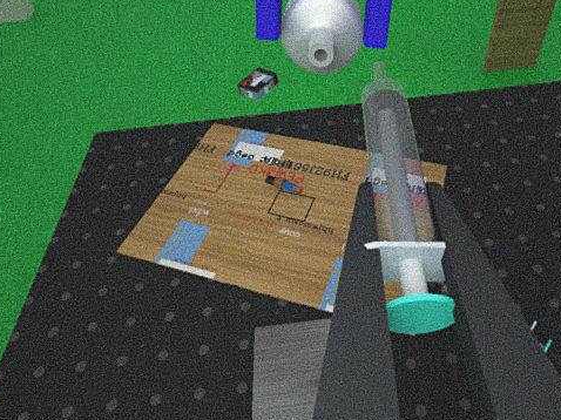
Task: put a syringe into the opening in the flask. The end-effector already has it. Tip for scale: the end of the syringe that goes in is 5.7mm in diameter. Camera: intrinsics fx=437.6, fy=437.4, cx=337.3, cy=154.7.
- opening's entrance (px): [320, 55]
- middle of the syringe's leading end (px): [378, 65]
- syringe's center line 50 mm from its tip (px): [391, 149]
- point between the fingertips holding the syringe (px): [398, 186]
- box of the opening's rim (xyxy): [314, 49, 327, 61]
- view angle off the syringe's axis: 36 degrees
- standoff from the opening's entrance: 17.5 mm
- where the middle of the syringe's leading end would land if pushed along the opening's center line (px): [375, 49]
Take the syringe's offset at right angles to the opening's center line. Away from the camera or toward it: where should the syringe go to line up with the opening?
Away from it
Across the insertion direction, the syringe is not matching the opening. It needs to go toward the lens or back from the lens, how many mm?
Back from the lens, 1.1 mm.
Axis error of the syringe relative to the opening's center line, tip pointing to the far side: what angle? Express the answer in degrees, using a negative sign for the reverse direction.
-10
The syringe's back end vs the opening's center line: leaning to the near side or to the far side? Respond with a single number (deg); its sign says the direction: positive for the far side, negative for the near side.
10
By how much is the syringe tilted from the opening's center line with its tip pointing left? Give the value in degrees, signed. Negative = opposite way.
1
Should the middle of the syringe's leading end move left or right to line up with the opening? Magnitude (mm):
left, 25.2 mm
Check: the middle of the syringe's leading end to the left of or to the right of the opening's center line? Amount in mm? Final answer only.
right, 25.2 mm
